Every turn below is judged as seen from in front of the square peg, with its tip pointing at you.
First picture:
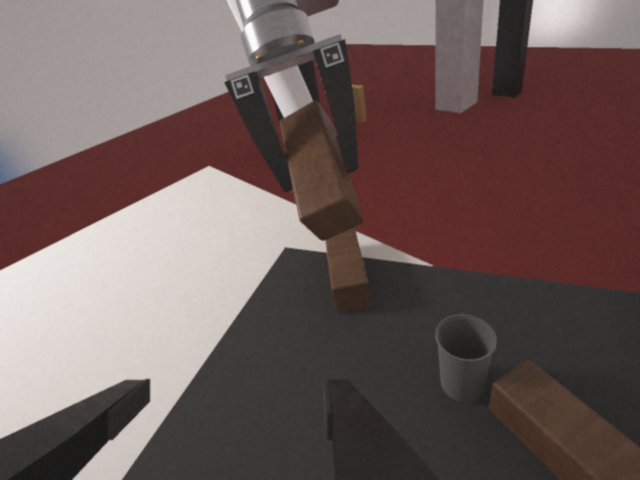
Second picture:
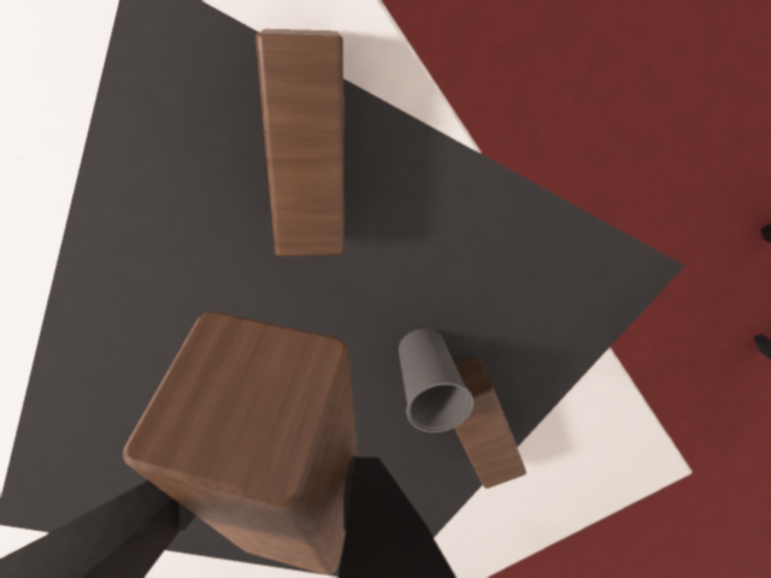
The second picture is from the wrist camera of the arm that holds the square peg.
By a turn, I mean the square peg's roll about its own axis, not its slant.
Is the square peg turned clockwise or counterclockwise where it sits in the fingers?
Counterclockwise
